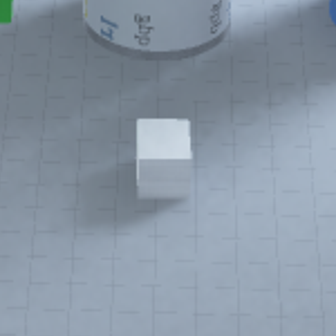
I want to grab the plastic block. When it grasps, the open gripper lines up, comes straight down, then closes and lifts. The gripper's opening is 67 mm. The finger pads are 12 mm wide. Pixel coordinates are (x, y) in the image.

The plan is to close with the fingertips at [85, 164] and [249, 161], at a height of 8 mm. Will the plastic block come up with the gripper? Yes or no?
Yes
